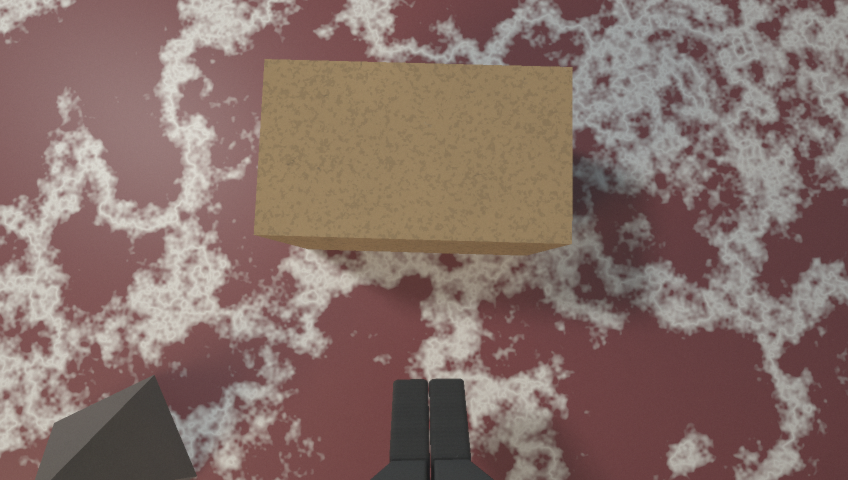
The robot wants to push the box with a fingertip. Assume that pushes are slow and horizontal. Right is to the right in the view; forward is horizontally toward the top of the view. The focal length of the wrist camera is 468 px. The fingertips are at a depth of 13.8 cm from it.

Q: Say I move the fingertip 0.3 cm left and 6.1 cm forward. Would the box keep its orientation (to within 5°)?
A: Yes.

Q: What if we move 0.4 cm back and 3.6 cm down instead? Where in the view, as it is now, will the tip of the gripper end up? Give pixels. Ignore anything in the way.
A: [428, 391]

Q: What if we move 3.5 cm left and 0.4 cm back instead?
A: [310, 418]

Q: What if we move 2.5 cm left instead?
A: [344, 405]

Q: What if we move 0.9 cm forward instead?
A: [429, 373]
